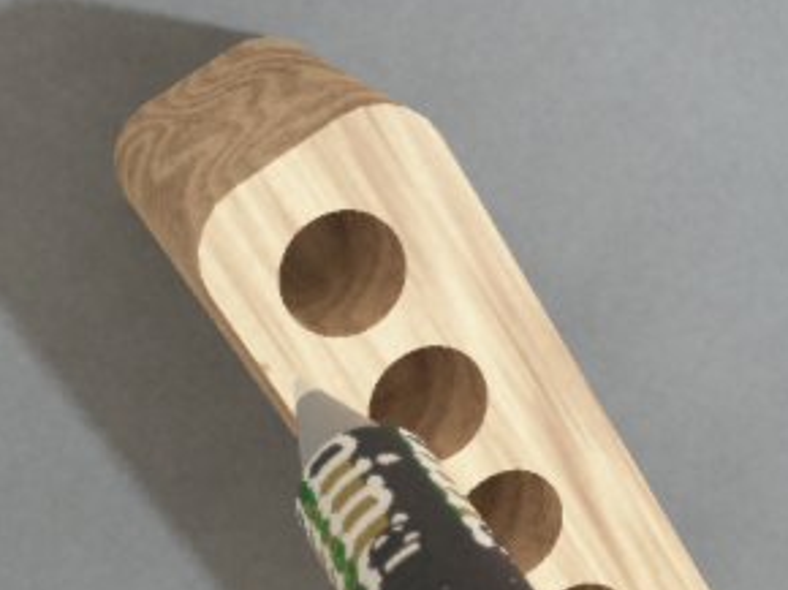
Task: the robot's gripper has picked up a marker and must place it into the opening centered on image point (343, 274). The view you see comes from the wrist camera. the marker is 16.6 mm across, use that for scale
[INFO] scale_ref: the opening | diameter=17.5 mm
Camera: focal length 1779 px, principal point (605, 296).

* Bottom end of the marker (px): (298, 383)
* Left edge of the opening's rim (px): (278, 283)
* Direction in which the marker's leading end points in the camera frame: [-0.38, -0.32, 0.86]
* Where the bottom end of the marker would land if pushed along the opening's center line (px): (287, 371)
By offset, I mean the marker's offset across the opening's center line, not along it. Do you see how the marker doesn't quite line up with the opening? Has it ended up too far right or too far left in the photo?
It's ended up too far left.
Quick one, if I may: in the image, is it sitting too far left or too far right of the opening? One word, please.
left
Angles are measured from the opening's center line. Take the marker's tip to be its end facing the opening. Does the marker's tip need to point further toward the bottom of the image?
Yes
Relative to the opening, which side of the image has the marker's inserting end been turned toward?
Right
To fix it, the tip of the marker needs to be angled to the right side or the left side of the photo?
It needs to be angled to the left side.
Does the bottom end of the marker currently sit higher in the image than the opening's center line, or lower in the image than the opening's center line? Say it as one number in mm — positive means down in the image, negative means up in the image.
12.2
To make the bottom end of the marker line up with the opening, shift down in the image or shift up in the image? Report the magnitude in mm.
Up, 12.2 mm
